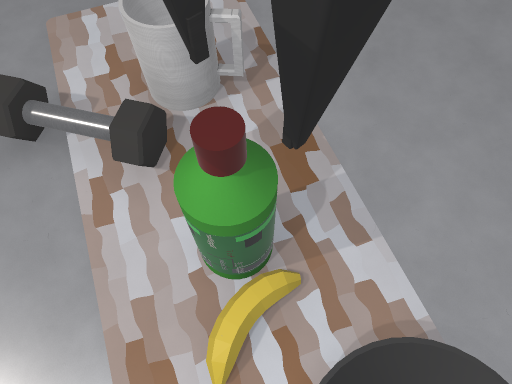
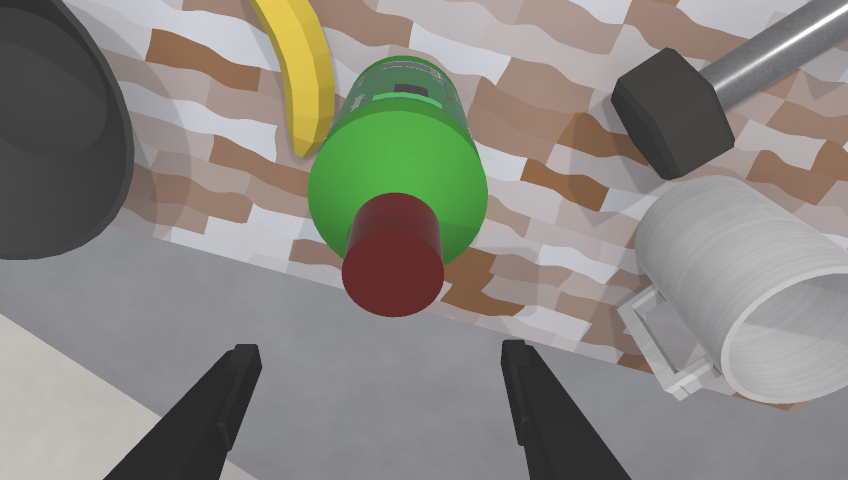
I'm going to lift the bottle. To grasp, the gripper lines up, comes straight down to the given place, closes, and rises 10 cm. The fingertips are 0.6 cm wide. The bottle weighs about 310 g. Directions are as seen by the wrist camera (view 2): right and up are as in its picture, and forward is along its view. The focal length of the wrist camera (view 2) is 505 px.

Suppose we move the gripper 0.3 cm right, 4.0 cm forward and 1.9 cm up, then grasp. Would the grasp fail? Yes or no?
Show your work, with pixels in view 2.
Open fingertips: [308, 272] and [493, 270]
Their height above the table: 13.7 cm
Way in: clear.
The fingers overlap it by 0.2 cm from their tips.
They meet a corner or a slope.
That's too steep for friction to hold.
Answer: Yes

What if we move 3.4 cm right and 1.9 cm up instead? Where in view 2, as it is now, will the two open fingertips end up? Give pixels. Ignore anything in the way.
[390, 281] and [630, 278]

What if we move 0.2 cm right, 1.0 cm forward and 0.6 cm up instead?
[278, 325] and [501, 322]

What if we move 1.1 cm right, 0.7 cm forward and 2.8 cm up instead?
[307, 247] and [536, 244]

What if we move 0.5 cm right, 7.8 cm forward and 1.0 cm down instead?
[333, 335] and [485, 333]

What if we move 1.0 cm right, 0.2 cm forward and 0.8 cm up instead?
[300, 322] and [537, 318]

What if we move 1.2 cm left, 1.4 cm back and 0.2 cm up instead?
[187, 362] and [457, 357]

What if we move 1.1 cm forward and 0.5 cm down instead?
[272, 363] and [495, 360]
